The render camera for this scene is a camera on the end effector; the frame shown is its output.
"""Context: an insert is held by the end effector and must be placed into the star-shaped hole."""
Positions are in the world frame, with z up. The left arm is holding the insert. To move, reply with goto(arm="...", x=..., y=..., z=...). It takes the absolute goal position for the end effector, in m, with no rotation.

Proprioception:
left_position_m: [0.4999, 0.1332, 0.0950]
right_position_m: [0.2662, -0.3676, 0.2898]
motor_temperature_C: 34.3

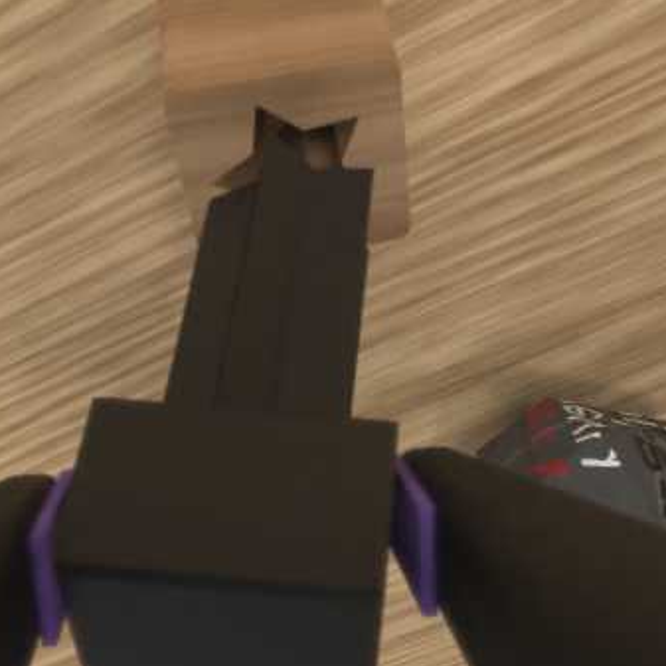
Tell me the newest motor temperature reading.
34.3 C
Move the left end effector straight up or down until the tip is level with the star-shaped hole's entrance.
goto(arm="left", x=0.4999, y=0.1332, z=0.0806)
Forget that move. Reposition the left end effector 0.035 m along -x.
goto(arm="left", x=0.4649, y=0.1332, z=0.0950)
